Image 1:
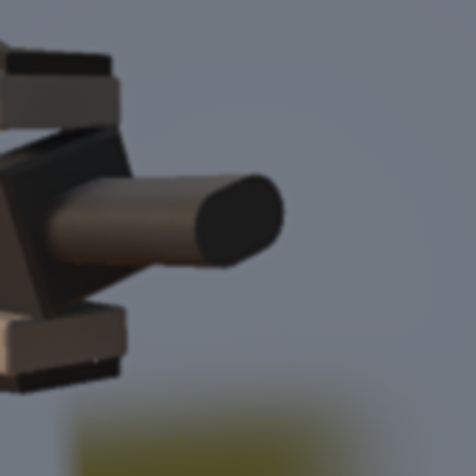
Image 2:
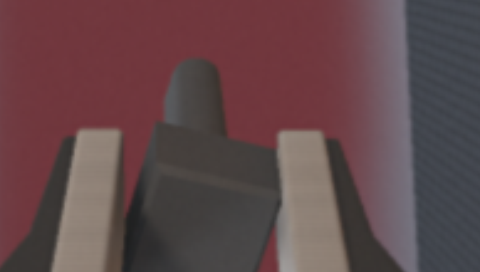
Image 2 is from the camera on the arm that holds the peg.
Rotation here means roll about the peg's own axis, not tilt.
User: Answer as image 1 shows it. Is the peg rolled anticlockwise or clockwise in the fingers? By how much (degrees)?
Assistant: Anticlockwise, 16°

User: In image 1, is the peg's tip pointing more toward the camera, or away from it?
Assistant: Toward

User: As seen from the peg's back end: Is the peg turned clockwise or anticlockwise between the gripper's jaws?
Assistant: Clockwise

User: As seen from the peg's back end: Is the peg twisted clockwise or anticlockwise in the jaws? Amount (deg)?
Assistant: Clockwise, 16°

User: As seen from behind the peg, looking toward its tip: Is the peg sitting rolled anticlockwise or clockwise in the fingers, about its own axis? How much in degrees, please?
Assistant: Clockwise, 16°
